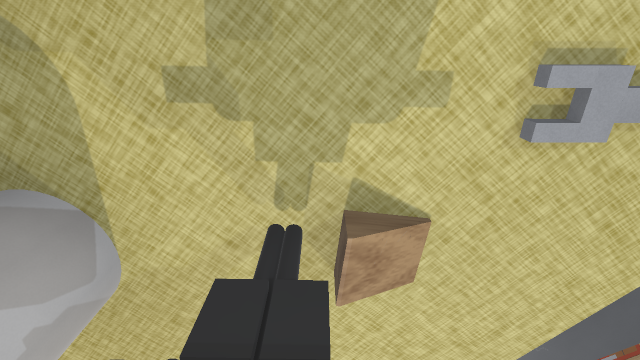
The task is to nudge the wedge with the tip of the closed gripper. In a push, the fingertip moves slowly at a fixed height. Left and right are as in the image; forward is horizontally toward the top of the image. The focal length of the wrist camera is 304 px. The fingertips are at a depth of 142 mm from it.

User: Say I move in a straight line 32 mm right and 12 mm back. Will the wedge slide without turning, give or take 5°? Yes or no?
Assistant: Yes
